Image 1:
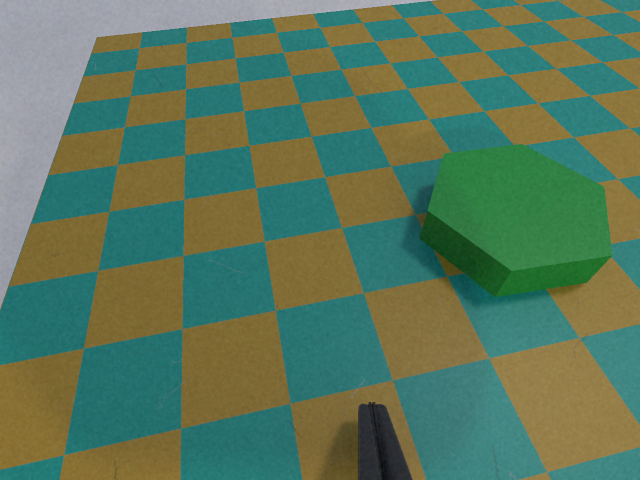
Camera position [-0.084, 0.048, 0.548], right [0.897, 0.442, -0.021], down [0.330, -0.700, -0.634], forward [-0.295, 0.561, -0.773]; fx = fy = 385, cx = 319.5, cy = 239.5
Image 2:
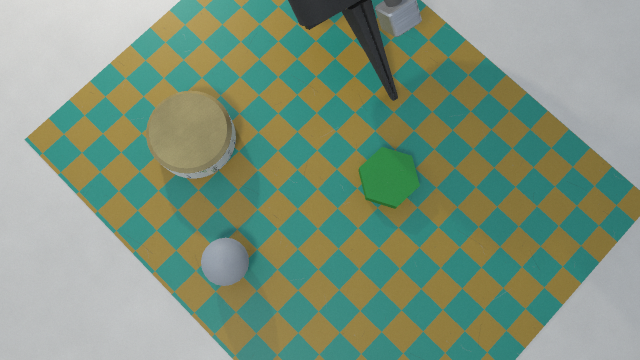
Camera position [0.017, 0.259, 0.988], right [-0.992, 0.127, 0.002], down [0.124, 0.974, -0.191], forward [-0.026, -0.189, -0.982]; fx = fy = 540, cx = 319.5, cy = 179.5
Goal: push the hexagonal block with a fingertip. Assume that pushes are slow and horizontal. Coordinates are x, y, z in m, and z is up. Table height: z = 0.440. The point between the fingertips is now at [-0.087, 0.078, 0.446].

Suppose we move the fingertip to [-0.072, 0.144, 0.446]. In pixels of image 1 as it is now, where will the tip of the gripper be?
[485, 246]

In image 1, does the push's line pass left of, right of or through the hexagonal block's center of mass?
Through it

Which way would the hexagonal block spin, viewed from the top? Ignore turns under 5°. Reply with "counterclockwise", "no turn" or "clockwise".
no turn
